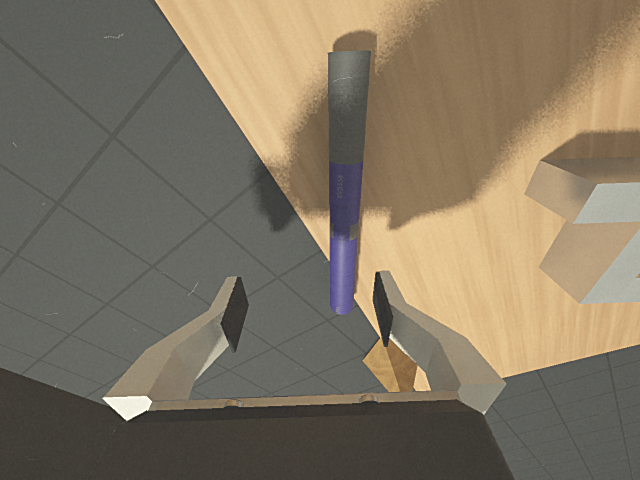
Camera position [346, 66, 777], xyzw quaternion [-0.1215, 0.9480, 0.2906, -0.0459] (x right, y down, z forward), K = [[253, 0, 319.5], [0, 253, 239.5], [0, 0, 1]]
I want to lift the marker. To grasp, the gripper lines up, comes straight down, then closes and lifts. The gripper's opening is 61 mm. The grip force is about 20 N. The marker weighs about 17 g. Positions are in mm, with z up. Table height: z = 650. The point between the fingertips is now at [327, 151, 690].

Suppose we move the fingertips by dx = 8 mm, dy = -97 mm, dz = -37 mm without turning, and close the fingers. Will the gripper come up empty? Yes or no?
No

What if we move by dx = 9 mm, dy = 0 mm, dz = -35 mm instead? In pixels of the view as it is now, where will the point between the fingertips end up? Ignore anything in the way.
[296, 243]

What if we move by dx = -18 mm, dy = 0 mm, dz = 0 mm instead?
[345, 295]

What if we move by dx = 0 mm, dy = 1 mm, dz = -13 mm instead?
[309, 272]

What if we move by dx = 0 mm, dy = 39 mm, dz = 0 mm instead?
[292, 337]
